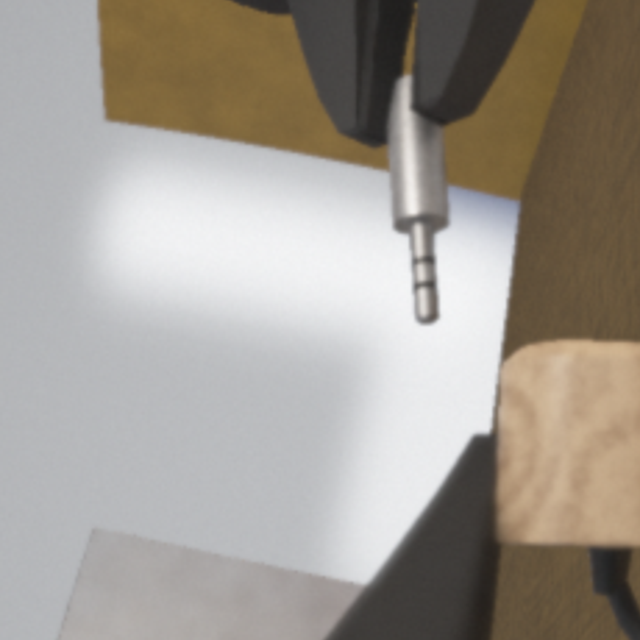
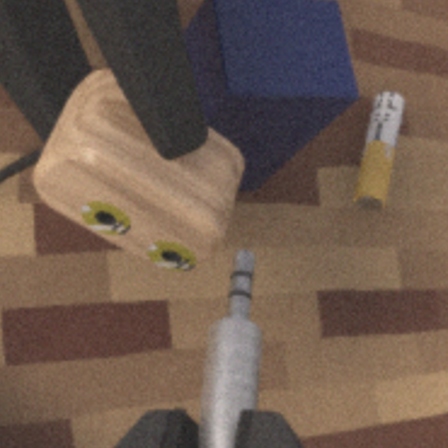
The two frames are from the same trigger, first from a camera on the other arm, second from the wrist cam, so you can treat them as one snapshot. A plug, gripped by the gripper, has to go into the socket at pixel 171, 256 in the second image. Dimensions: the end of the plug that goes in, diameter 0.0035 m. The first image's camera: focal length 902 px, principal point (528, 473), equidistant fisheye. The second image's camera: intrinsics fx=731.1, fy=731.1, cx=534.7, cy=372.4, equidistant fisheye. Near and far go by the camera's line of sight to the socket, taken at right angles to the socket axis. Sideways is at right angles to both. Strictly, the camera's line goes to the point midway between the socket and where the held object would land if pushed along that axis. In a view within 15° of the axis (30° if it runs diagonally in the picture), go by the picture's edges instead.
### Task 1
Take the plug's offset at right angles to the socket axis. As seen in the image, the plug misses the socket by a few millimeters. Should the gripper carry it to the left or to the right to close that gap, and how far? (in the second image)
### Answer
To the left, 11.9 mm
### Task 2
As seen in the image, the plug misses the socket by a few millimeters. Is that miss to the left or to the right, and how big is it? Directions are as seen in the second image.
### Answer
To the right, 11.9 mm
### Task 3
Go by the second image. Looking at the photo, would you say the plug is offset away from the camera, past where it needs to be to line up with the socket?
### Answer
No
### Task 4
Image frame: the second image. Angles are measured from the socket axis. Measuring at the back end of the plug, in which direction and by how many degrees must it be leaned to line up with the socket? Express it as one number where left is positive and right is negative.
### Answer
+5°
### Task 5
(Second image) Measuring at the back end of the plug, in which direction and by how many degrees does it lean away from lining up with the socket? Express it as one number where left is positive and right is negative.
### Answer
-5°
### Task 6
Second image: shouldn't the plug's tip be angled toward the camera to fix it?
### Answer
yes
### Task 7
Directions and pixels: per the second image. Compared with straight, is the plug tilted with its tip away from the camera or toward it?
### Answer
It's tilted with its tip away from the camera.
